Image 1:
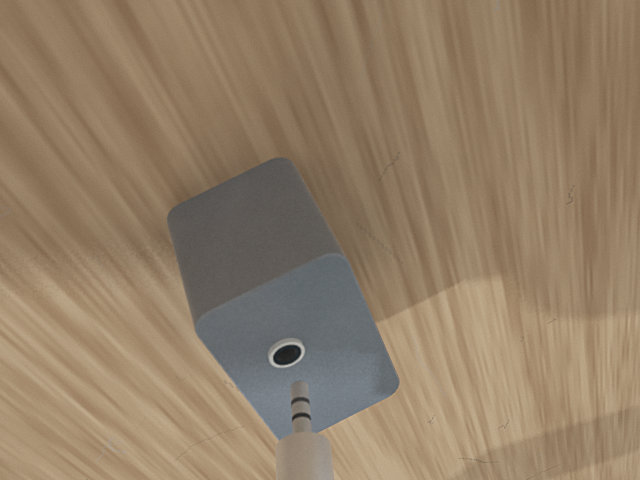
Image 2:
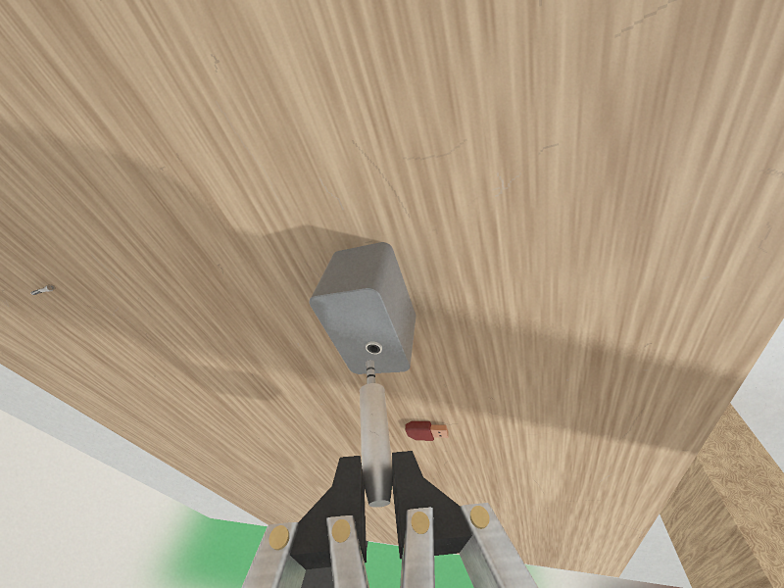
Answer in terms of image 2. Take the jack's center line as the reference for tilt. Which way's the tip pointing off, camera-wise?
Away from the camera.

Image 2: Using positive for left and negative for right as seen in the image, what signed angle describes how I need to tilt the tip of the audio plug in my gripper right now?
-14.1°
